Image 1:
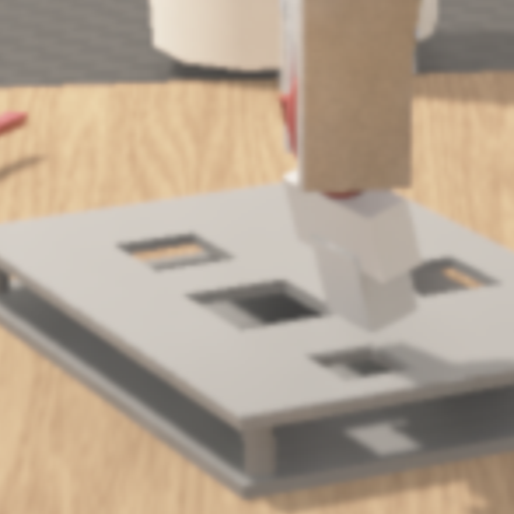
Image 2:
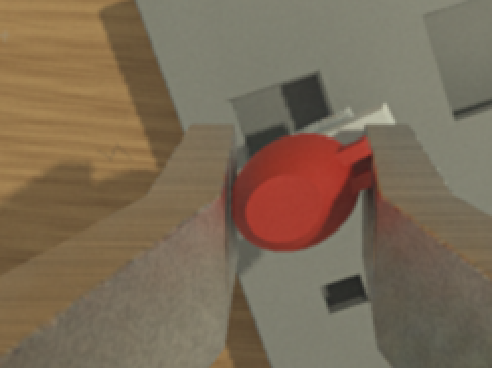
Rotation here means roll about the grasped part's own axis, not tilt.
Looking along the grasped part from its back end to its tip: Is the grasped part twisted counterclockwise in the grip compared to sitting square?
Yes
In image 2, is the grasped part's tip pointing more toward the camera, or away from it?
Away
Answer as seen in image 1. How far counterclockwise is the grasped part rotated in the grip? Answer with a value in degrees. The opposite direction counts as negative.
26
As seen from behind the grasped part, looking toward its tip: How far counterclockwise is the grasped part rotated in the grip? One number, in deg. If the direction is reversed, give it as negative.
26
